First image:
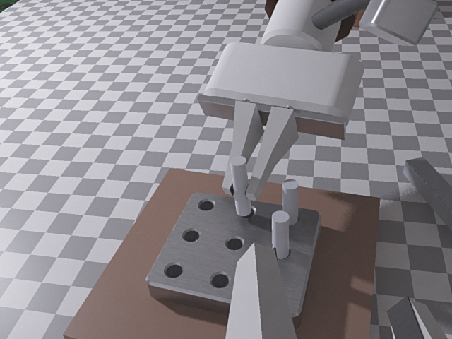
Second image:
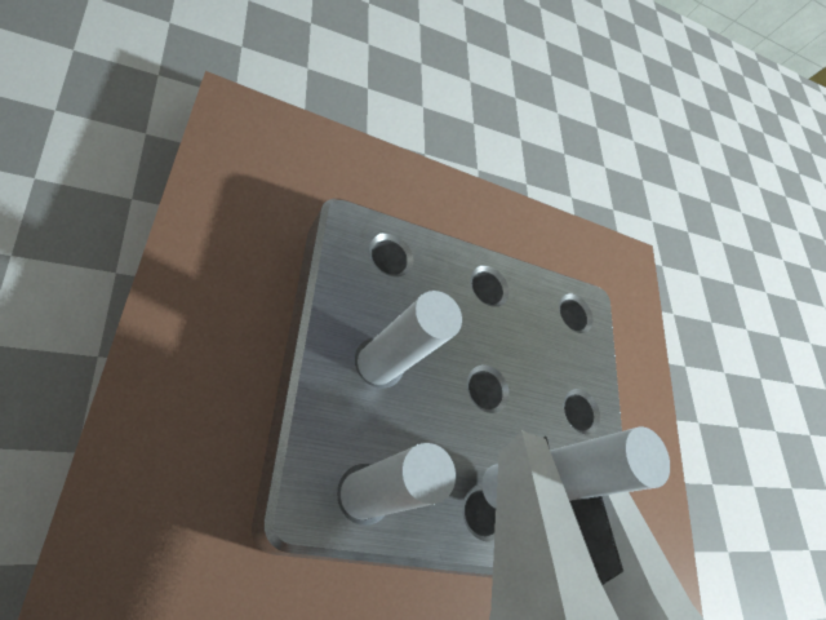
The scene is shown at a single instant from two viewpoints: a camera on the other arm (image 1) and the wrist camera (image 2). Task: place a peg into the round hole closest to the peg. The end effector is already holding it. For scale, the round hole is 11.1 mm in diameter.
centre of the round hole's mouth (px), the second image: [486, 512]
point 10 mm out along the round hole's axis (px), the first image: [246, 201]
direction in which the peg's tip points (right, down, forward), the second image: [-0.46, 0.37, 0.81]
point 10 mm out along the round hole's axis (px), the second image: [508, 508]
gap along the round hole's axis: 5.3 mm
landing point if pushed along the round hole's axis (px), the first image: [244, 216]
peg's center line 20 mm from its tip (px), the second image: [553, 476]
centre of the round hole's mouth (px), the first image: [247, 211]

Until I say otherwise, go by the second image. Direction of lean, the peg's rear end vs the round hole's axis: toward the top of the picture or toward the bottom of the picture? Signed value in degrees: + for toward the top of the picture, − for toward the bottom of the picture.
-1

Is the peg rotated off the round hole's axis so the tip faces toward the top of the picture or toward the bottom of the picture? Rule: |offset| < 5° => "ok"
ok
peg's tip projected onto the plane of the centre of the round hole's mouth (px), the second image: [489, 489]

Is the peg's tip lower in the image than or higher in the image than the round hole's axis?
higher

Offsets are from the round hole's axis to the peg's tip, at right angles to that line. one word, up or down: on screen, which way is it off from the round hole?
up
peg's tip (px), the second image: [500, 486]

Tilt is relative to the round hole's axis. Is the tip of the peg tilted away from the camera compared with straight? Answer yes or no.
no

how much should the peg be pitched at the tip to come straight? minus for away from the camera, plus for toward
-2°
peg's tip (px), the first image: [243, 211]

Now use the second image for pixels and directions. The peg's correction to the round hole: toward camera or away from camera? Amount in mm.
Toward camera, 2.3 mm.

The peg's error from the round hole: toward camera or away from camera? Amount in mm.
Away from camera, 2.3 mm.
